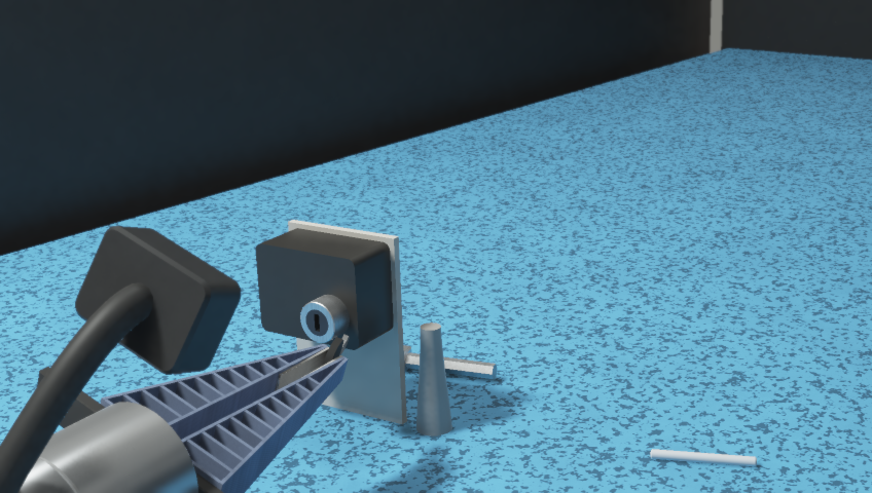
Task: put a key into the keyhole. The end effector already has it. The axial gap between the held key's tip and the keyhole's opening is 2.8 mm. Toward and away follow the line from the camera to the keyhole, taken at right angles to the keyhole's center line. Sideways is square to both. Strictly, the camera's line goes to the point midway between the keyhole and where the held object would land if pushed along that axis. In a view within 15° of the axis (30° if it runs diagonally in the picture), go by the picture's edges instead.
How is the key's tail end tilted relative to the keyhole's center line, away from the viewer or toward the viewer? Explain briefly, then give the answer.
Tip at (346,339)
20 mm back along its center line: (335,353)
If it were straight, that would be at (322,352)
The difference has a component of 9.3 px toward the viewer
At about 1.45 px/mm, that's 9.3 / 1.45 = 6.4 mm
Its tail end leans asin(6.4 / 20) = 19° that way, so its tip points away from the viewer
Answer: toward
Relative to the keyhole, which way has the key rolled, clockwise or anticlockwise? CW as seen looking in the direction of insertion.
clockwise
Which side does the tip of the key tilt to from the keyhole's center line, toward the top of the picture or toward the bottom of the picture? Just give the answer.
up
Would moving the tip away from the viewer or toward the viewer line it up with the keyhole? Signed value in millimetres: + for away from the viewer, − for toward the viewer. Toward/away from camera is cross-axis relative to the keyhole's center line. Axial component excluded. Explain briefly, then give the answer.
Tip at (346,339), keyhole at (317,322)
Gap along the axis ≈ 2.8 mm
Pushed straight in, it lands at (349,337)
Its miss has a component of 21.4 px toward the viewer
Scale that way ≈ 1.41 px/mm
Offset = 21.4 / 1.41 = 15.2 mm
Answer: +15.2
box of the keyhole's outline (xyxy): [313, 313, 320, 331]
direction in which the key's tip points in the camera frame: [0.19, -0.29, 0.94]
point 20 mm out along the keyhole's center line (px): (293,335)
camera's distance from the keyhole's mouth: 67.7 cm
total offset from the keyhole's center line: 21.2 mm
